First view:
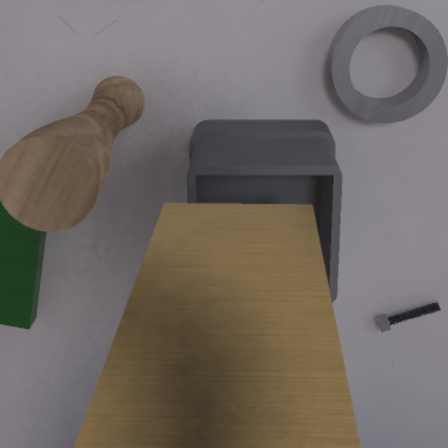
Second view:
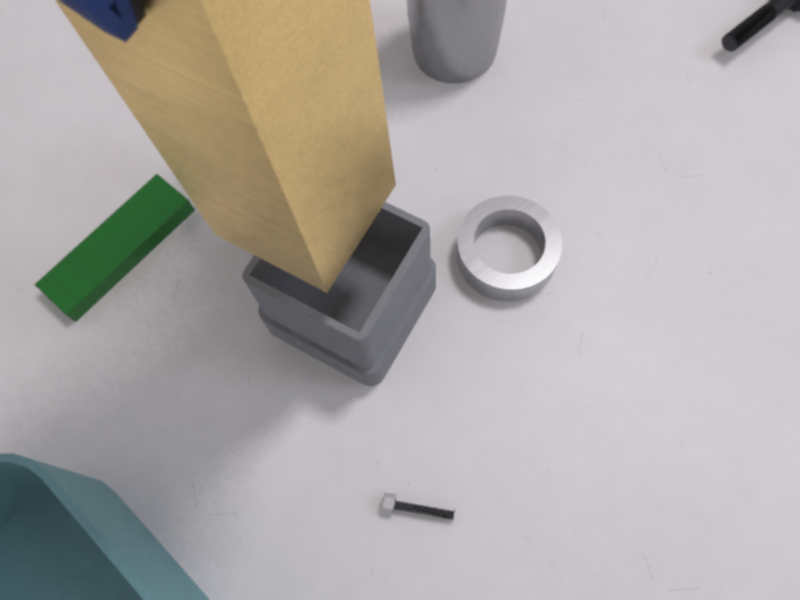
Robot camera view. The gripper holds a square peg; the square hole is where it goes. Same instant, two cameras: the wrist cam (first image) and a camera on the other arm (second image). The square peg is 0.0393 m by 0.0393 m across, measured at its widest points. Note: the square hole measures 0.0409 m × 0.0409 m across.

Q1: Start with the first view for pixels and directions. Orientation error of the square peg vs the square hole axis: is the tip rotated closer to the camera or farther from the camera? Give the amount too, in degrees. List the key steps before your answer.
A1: If it were straight, the square peg would be seen about 27° from end-on
It's seen about 28° from end-on
Its back end leans 28 - 27 = 1° farther from the camera, so its tip points closer to the camera
Answer: closer, 1°

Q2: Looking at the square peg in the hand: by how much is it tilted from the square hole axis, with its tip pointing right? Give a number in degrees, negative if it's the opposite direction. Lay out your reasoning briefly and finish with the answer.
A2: Tip at (238, 269)
50 mm back along its center line: (230, 387)
If it were straight, that would be at (234, 384)
The difference has a component of 4.6 px left
At about 4.94 px/mm, that's 4.6 / 4.94 = 0.9 mm
Its back end leans asin(0.9 / 50) = 1° that way, so its tip points right
Answer: 1

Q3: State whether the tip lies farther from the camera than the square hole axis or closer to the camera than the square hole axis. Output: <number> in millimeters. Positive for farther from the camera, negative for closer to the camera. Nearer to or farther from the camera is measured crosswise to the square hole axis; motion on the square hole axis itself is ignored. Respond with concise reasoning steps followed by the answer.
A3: The first view: tip at (238, 269), square hole at (264, 238)
The second view: tip at (305, 209), square hole at (336, 251)
Let g be the gap along the axis, d the offset away from the first view's camera, and s the offset to the right in the first view
s ≈ -7.6 mm
In the first view it looks 8.3 mm out along the axis: 0.41 g + 0.91 d + 0.04 s = 8.3
In the second view it looks 14.3 mm out along the axis: 0.44 g - 0.63 d - 0.64 s = 14.3
Solving: g = 21.3 mm, d = -0.1 mm
Answer: -0.1
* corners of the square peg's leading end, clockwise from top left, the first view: (164, 202), (312, 204), (307, 332), (169, 330)
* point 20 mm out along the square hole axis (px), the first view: (265, 268)
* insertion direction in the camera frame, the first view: [0.01, -0.31, 0.95]
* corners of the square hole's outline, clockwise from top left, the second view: (316, 176), (422, 227), (359, 332), (249, 275)
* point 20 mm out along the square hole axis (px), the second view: (328, 222)
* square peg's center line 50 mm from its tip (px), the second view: (265, 107)
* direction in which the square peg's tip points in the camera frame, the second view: [0.07, 0.36, 0.93]
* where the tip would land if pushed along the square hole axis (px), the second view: (316, 240)
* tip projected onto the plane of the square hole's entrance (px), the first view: (239, 238)
